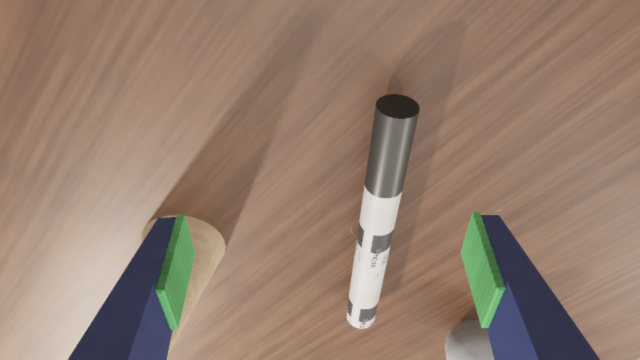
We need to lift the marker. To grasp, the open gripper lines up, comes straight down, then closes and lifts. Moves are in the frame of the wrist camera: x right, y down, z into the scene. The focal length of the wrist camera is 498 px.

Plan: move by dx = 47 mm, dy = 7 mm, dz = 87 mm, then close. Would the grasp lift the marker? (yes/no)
yes

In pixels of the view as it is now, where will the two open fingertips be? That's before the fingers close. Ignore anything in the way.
(338, 228) and (510, 227)

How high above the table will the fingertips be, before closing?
5 mm
